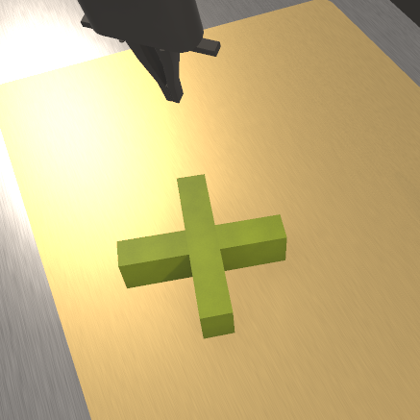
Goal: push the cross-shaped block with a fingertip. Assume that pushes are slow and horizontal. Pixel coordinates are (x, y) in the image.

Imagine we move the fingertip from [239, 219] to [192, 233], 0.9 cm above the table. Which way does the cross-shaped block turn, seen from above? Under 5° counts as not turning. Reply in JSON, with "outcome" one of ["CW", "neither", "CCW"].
{"outcome": "CCW"}
